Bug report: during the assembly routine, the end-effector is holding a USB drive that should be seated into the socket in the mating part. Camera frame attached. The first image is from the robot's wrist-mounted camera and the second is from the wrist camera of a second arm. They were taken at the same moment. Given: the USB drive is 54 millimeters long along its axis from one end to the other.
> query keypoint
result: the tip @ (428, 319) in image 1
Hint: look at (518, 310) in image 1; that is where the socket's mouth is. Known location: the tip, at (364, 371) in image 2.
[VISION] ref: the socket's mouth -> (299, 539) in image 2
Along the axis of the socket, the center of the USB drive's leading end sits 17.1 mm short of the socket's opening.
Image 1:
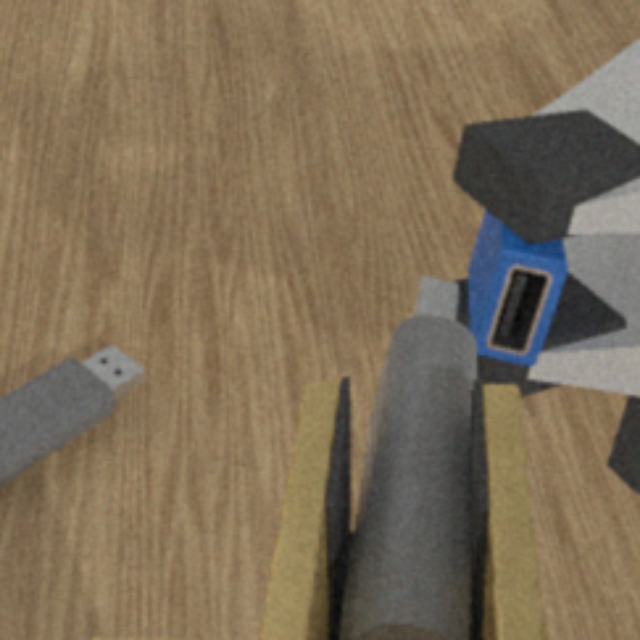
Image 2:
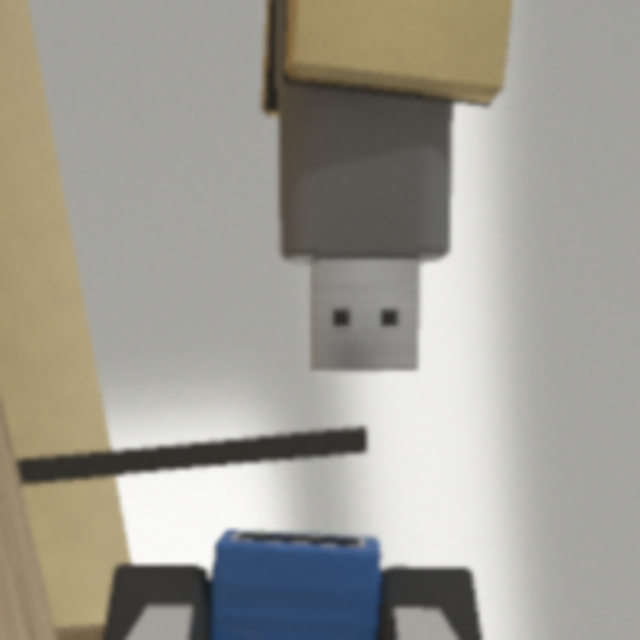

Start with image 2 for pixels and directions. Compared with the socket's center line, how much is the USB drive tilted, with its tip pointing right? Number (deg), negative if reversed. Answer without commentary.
+3
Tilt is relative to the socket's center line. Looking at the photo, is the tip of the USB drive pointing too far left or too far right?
It's pointing too far right.
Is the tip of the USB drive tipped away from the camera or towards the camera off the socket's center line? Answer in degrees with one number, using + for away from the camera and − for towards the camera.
-1
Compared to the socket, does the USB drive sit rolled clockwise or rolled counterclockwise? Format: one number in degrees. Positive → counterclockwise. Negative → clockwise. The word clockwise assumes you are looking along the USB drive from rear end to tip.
+1
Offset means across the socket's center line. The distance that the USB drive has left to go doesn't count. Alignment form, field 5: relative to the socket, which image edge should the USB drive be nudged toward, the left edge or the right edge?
Left edge
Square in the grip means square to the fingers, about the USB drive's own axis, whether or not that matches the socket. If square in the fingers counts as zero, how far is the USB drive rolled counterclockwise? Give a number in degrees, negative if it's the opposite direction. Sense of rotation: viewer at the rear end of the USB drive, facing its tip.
-12
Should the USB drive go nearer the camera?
Yes
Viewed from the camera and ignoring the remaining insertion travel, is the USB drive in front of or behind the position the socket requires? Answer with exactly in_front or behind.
behind
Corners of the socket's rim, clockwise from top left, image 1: (513, 267), (549, 275), (524, 352), (489, 344)
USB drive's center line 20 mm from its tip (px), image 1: (419, 429)
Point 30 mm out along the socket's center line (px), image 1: (533, 450)
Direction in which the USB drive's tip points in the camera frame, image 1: [0.06, -0.43, 0.90]
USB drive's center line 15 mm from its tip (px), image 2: (364, 230)
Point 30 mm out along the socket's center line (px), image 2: (314, 231)
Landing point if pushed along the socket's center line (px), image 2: (354, 522)
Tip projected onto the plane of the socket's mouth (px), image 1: (430, 251)
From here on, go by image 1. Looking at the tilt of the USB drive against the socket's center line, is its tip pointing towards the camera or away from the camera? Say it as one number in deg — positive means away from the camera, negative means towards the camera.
-3
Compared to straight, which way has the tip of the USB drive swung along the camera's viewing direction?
Toward the camera
